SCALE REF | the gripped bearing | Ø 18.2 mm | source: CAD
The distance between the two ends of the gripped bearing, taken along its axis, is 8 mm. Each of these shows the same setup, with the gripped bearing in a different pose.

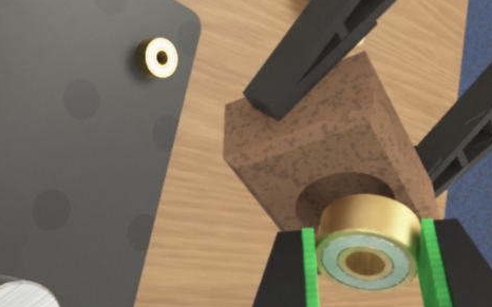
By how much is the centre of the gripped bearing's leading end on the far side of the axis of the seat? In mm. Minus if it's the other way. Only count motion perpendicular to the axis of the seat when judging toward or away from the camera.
-1.1
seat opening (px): (345, 206)
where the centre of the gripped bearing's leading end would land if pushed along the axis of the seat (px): (366, 199)

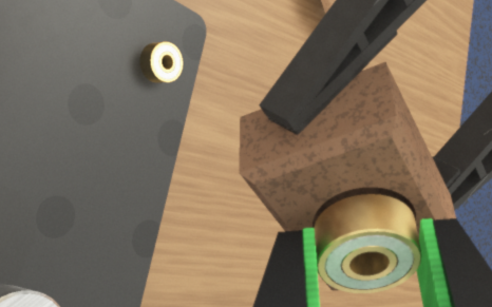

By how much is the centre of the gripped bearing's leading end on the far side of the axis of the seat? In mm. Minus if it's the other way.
-0.2
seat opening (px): (364, 222)
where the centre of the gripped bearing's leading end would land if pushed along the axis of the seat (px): (363, 221)

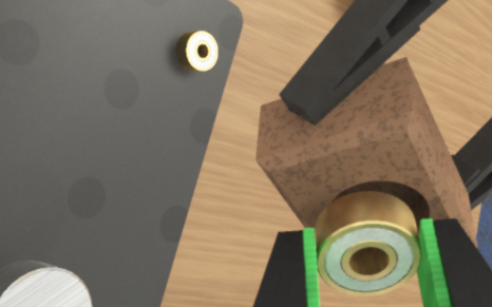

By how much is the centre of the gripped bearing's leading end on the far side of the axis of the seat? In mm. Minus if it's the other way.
0.4
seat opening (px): (378, 215)
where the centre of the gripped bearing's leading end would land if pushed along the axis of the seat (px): (364, 218)

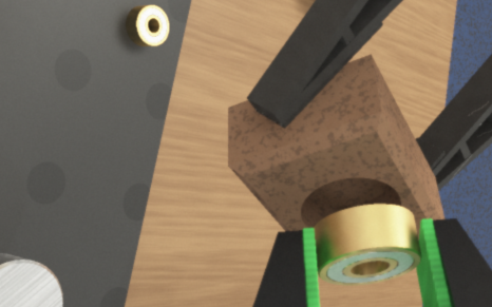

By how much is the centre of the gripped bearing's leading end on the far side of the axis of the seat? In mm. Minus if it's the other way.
-3.0
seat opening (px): (351, 209)
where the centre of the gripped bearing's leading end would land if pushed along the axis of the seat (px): (359, 198)

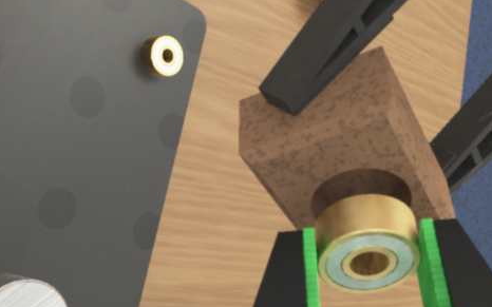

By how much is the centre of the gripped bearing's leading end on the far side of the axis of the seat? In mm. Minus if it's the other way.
0.0
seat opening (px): (361, 203)
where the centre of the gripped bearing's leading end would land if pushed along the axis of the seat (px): (361, 203)

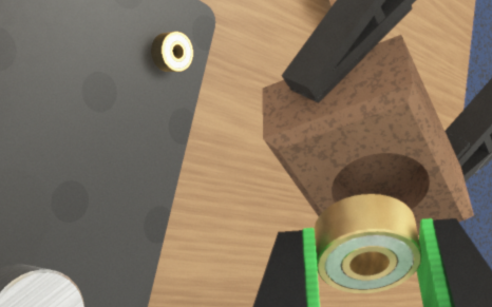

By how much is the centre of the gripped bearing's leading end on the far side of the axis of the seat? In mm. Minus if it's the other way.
-1.5
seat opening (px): (380, 188)
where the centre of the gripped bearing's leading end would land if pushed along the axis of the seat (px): (358, 185)
